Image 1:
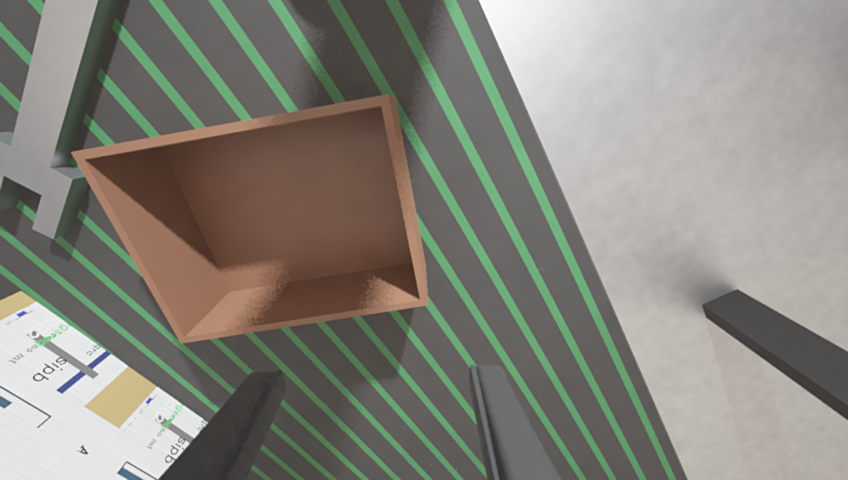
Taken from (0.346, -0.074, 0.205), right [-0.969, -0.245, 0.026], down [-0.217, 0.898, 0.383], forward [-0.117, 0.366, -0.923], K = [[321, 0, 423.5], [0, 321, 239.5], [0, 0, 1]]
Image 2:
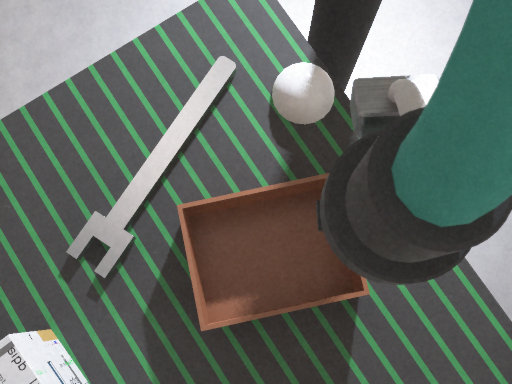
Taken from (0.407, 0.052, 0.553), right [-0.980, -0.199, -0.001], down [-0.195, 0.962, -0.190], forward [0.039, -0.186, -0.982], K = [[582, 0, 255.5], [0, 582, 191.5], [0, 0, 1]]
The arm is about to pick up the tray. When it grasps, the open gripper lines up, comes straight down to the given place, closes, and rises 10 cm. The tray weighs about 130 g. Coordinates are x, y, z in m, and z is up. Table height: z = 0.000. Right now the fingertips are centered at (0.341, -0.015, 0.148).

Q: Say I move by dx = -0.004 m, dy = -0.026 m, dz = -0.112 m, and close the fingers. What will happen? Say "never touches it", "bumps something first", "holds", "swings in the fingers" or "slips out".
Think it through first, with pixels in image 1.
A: Open fingertips: (377, 177) and (458, 176)
Their height above the table: 0.035 m
Way in: clear.
The fingers overlap it by 0.016 m from their tips.
Width at the pads: 0.004 m
Once gripped, the pads press on it about 5° from head-on.
Weight: about 130 g
Center of mass: (292, 216), 0.072 m horizontally from the middle of where it's gripped
The pads can hold that.
Answer: holds

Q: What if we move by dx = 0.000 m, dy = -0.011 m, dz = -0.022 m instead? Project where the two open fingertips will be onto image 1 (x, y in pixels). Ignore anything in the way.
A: (317, 289) and (469, 286)

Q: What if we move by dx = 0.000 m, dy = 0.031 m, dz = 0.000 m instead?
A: (275, 464) and (435, 458)

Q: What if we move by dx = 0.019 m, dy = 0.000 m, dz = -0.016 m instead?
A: (234, 321) and (393, 317)

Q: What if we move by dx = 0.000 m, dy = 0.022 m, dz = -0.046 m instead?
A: (323, 329) and (434, 326)

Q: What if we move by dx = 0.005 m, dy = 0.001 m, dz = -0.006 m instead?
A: (274, 358) and (445, 353)

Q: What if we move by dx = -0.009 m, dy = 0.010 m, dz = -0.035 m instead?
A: (346, 326) and (469, 323)
